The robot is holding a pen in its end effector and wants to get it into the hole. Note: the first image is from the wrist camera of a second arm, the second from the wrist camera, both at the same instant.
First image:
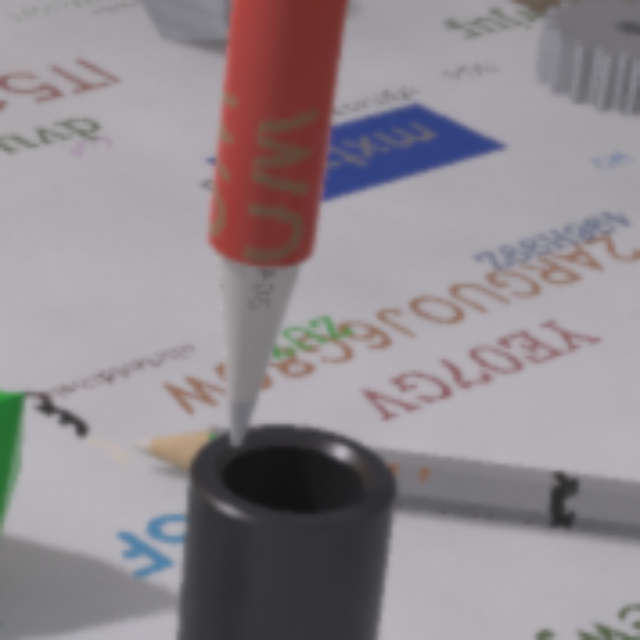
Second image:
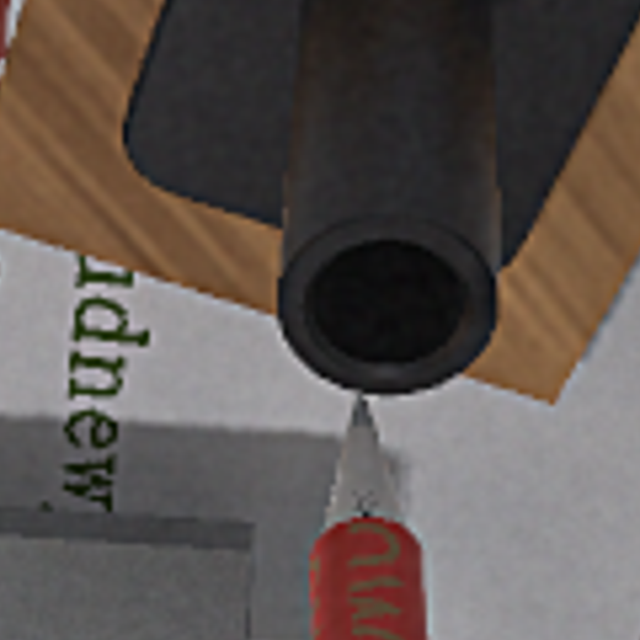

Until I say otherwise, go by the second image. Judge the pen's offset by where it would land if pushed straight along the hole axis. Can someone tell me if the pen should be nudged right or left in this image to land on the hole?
It should be nudged right.
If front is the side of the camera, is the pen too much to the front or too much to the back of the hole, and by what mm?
Too much to the back, 6 mm.
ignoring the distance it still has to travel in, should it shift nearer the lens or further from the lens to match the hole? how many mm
nearer the lens, 6 mm
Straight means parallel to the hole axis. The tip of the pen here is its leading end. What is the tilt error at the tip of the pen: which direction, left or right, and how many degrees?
Left, 3°
